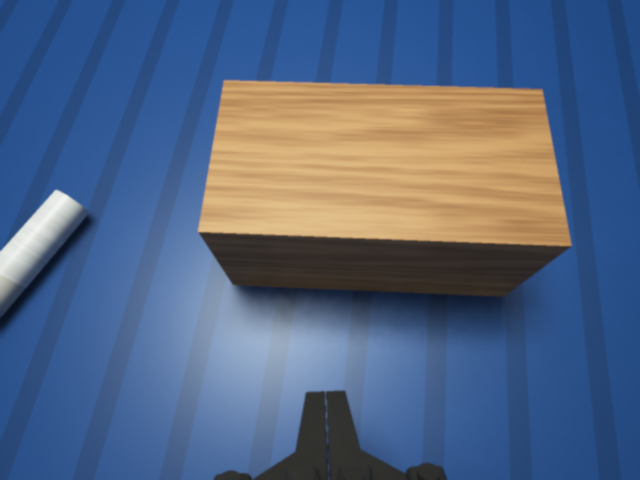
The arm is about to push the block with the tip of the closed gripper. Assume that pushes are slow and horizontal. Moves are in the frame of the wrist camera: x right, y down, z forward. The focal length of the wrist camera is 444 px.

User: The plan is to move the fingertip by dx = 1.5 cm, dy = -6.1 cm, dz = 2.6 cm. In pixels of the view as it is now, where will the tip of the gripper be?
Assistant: (369, 202)

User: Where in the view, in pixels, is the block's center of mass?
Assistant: (373, 195)

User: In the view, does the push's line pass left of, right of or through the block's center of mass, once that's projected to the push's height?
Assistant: Through it

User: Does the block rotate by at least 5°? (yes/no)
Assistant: no

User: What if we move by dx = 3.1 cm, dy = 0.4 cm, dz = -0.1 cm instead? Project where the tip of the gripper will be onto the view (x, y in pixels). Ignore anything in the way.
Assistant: (439, 428)

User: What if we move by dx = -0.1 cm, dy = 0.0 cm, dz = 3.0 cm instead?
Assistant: (323, 378)

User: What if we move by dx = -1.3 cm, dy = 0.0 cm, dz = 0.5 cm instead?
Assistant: (280, 405)

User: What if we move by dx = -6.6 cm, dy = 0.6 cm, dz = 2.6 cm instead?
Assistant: (131, 400)
